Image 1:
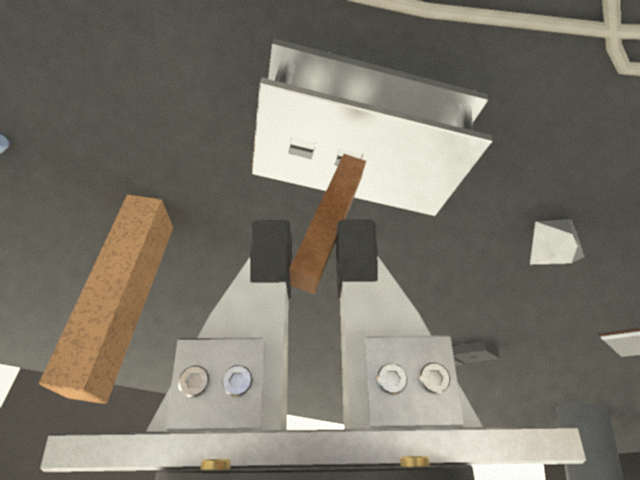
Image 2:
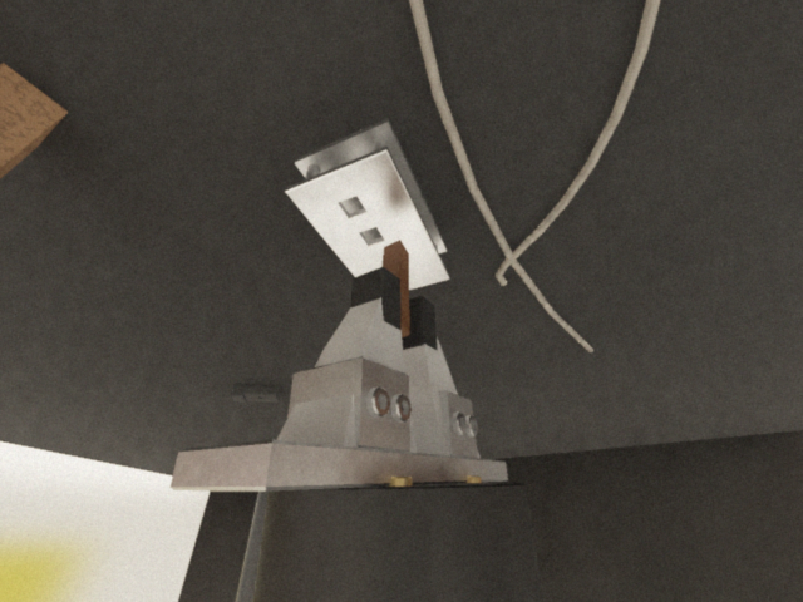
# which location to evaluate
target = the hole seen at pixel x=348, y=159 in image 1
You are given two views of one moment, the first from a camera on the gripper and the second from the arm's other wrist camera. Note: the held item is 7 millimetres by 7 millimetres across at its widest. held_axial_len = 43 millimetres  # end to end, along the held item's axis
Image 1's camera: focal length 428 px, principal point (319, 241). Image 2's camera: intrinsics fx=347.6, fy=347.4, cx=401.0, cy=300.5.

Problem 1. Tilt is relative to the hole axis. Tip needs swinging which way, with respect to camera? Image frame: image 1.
Toward the camera.
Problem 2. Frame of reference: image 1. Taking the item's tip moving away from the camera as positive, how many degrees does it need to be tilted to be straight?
-6°
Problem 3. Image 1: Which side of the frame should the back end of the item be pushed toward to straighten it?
Right
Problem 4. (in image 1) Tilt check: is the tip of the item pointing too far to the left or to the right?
right
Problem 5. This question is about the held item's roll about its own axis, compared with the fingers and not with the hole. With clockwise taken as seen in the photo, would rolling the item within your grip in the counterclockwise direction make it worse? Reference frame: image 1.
No
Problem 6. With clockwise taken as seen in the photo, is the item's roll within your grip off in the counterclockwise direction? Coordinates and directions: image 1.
No
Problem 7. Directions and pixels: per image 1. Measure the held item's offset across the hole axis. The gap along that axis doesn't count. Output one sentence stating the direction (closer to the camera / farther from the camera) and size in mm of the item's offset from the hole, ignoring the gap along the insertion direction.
The item is 11.2 mm closer to the camera.
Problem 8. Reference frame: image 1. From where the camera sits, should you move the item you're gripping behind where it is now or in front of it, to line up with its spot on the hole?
Behind
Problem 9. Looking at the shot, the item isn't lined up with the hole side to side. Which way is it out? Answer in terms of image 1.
Right
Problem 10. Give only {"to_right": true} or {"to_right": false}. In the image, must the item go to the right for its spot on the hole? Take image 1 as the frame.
{"to_right": false}
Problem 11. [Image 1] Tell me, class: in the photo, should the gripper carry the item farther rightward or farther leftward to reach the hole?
It should carry it farther leftward.
